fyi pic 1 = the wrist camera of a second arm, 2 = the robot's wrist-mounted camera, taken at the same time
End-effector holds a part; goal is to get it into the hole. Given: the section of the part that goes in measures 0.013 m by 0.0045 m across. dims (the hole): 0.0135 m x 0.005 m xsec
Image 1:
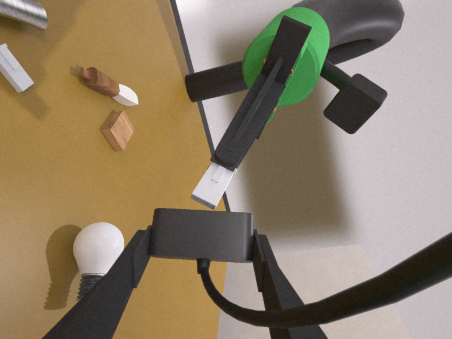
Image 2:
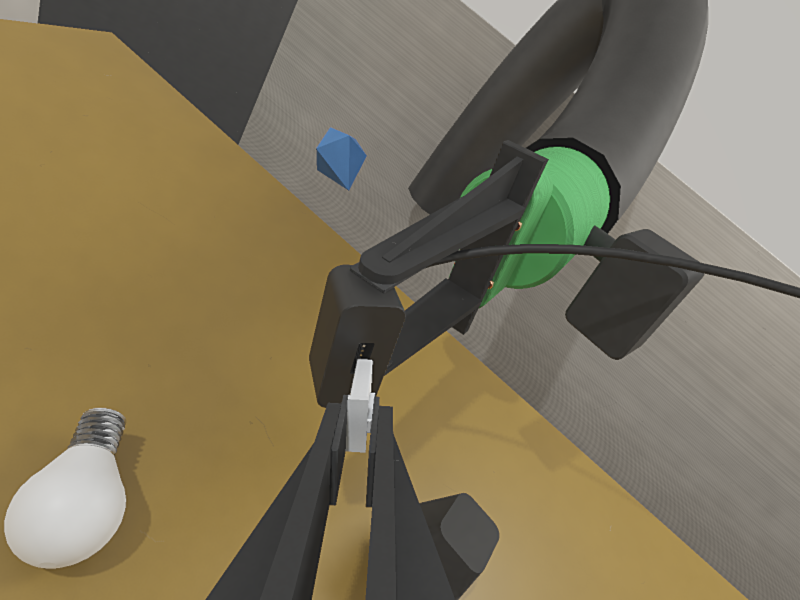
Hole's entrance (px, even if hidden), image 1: [207, 214]
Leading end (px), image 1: [202, 202]
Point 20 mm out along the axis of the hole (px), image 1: [210, 174]
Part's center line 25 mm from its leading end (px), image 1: [223, 168]
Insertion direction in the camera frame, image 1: [-0.05, 0.92, -0.38]
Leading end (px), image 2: [364, 379]
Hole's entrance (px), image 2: [362, 358]
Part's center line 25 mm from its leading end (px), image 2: [357, 422]
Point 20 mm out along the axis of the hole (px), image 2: [378, 410]
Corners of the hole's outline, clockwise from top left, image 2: [359, 342], [375, 342], [364, 373], [349, 374]
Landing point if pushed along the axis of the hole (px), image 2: [359, 364]
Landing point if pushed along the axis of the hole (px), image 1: [201, 214]
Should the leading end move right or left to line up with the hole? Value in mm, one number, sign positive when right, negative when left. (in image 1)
2.5
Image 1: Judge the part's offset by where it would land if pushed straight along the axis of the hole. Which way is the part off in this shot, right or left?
It's off to the left.
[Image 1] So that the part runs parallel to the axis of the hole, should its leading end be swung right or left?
Right
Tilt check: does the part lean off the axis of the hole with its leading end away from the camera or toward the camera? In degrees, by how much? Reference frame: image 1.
Toward, 21°
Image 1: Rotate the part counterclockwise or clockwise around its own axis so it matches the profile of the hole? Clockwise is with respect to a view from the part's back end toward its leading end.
Clockwise
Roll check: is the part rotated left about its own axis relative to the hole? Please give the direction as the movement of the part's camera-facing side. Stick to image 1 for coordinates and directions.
No
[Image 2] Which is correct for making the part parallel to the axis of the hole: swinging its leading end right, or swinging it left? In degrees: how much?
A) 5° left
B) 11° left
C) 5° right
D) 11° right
B
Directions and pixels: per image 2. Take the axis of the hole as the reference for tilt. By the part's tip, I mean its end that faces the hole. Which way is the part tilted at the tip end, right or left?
Right
